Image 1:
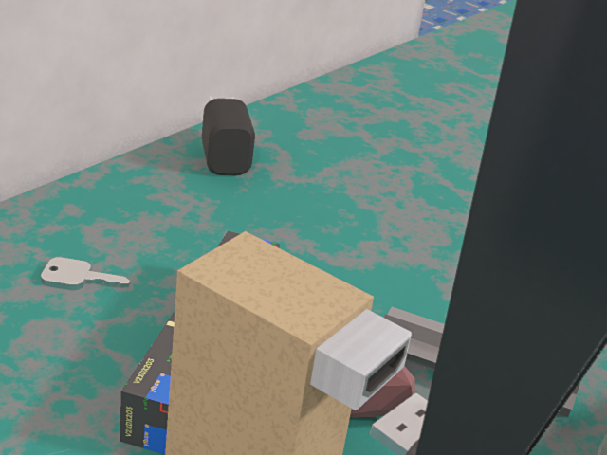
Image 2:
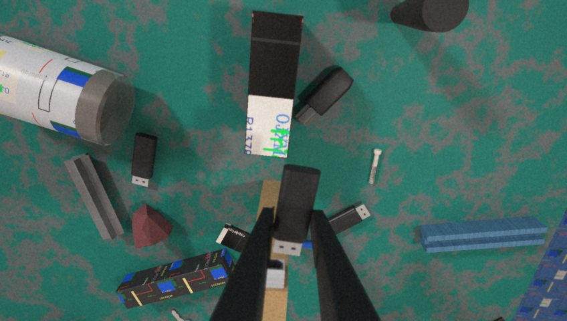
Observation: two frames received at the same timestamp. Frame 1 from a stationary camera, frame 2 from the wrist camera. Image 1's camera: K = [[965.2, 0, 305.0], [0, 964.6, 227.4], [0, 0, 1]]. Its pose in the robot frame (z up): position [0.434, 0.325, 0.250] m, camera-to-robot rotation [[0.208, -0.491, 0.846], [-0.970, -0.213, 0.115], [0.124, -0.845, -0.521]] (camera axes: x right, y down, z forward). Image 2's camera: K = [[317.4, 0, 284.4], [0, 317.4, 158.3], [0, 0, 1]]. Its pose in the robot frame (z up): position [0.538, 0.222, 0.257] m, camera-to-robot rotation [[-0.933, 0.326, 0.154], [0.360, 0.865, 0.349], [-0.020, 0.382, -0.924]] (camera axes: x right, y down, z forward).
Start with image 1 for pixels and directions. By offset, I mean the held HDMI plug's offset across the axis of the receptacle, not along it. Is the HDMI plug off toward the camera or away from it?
toward
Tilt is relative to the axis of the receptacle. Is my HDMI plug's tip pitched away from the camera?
Yes.
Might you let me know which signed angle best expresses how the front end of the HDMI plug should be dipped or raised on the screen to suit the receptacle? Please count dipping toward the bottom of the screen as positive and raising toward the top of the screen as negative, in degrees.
+6°
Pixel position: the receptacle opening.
(385,371)
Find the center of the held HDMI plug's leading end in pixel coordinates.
(391,416)
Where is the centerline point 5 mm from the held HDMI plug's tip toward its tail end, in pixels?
(411,430)
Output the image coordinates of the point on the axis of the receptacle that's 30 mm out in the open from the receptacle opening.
(516,443)
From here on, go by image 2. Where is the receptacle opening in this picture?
(267,263)
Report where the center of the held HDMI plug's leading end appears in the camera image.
(286,251)
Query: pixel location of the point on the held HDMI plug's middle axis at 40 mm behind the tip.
(299,183)
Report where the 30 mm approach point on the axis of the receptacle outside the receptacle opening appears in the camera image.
(268,215)
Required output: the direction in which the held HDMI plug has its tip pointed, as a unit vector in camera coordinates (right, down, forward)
[-0.16, 0.93, 0.34]
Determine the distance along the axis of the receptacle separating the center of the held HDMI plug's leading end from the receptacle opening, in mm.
7.8 mm
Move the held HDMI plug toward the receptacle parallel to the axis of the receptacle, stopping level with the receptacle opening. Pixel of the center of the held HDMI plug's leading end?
(285,263)
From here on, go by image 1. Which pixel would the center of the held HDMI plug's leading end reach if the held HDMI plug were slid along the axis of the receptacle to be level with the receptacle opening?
(358,397)
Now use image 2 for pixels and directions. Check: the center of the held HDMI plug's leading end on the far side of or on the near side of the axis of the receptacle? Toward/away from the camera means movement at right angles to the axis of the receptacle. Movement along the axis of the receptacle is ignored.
far side
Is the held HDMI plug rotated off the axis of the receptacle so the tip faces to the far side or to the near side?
near side
